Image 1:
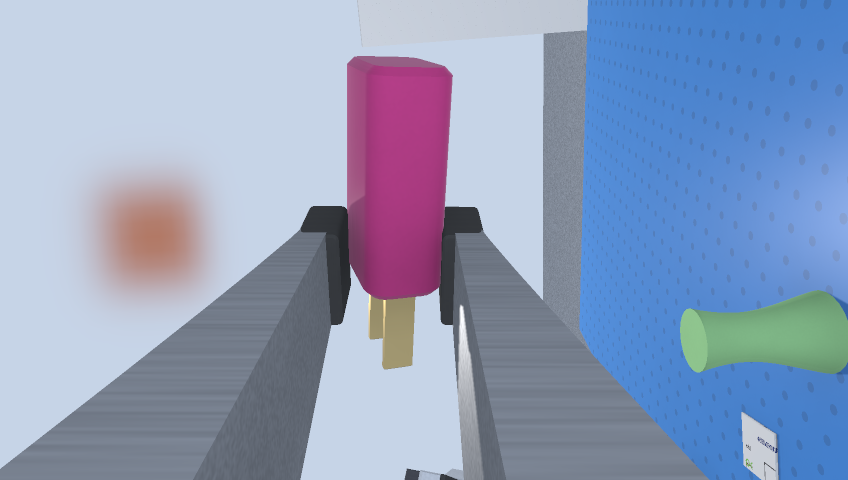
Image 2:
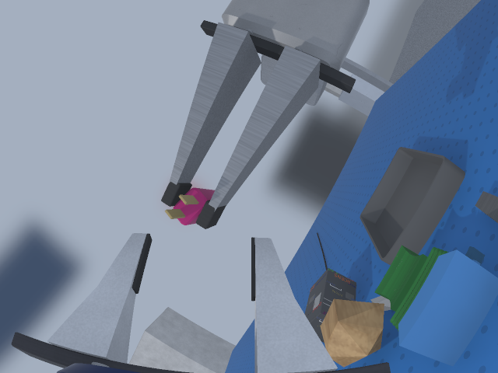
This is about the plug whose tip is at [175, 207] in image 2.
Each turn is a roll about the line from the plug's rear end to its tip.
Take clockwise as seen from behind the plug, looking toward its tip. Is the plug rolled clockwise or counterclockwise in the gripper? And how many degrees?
counterclockwise, 18°
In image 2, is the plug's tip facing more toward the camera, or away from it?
toward
